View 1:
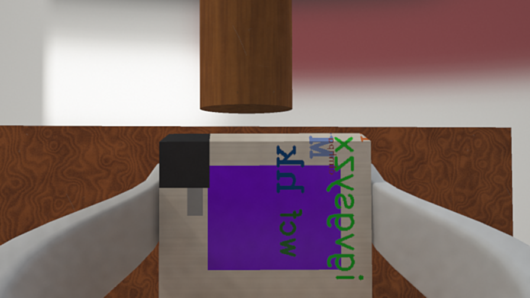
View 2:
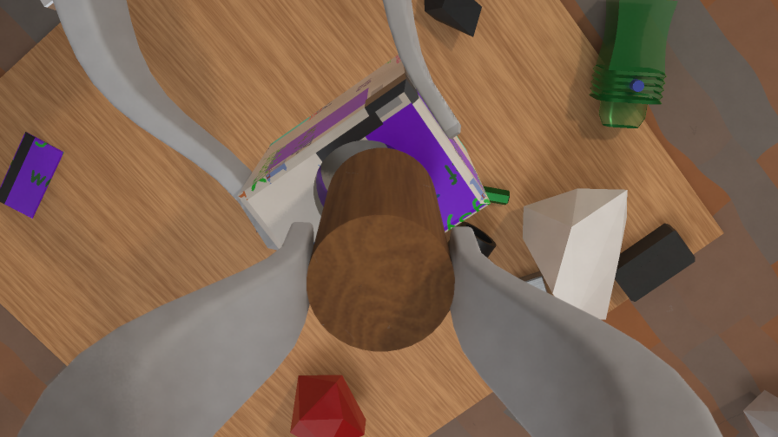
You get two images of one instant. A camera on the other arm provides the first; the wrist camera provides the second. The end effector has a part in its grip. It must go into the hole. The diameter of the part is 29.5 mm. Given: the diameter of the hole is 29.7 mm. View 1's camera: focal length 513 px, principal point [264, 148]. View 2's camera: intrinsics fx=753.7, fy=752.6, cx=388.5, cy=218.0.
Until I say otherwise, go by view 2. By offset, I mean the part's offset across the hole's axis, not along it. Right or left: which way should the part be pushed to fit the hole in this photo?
It should be pushed to the left.
